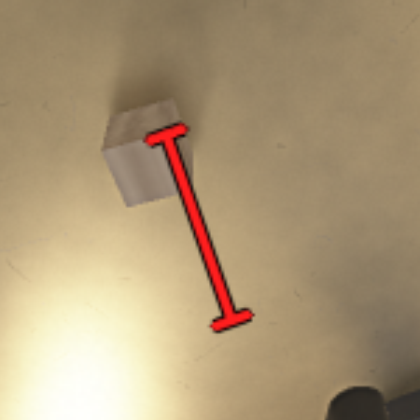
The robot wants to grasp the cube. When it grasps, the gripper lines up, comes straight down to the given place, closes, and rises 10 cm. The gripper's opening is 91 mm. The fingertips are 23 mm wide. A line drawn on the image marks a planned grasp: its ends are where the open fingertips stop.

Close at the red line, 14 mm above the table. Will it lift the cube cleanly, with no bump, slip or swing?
No.
